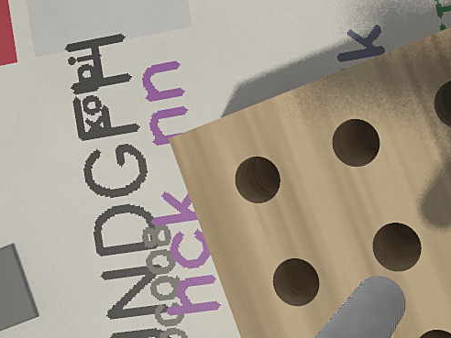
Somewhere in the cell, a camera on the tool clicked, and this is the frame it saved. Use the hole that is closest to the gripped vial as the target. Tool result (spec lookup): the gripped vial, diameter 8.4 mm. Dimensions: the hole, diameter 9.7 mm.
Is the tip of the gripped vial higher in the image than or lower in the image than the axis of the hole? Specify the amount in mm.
Lower, 1.7 mm
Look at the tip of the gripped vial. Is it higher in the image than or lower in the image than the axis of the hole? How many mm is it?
Lower, 1.7 mm
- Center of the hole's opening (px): (396, 247)
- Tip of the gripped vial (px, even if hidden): (380, 300)
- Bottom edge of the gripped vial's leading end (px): (381, 323)
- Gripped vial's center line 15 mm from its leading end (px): (363, 325)
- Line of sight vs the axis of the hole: 13°
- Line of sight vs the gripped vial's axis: 17°
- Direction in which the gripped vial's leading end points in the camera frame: [0.30, 0.05, 0.95]
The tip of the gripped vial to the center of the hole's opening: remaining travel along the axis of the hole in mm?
Unclear when looking along the axis: probably 18 to 39 mm. A look from the side would help.
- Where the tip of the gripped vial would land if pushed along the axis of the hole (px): (400, 255)
